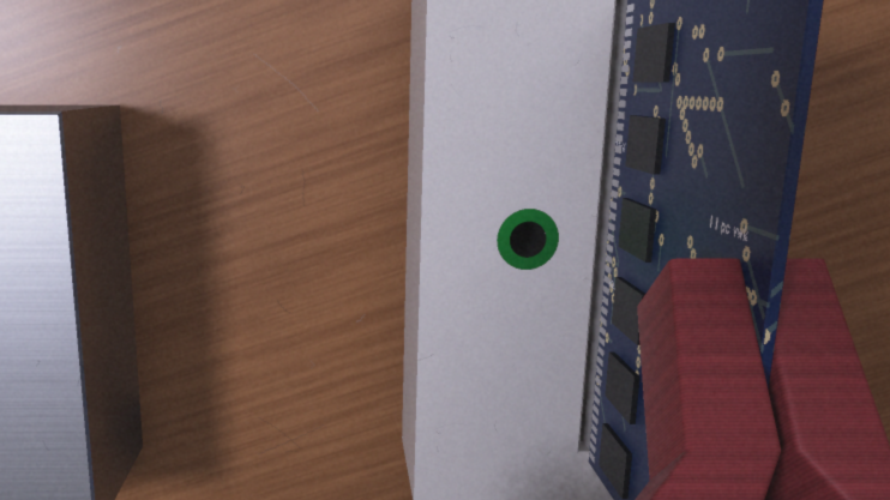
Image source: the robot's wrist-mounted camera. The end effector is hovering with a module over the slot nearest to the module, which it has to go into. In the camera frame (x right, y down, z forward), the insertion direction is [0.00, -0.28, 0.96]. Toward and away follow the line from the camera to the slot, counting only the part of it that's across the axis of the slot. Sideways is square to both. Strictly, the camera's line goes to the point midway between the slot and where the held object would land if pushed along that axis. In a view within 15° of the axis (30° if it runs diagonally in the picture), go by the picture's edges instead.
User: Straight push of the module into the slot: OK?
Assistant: Yes. It's lined up and straight, so slide it straight in.

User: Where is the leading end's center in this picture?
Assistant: [610, 244]

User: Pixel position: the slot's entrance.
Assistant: [603, 239]

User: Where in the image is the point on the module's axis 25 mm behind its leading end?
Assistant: [657, 272]

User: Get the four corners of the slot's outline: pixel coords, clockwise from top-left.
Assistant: [616, 1], [629, 1], [591, 445], [579, 445]

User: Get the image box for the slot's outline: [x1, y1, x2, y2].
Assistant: [579, 1, 629, 445]

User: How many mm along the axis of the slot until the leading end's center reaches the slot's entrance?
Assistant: 5 mm

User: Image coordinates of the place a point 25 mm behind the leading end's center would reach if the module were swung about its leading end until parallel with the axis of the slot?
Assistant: [657, 272]

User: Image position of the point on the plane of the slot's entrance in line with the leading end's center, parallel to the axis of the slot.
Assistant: [603, 240]

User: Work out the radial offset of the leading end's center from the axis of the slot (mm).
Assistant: 0
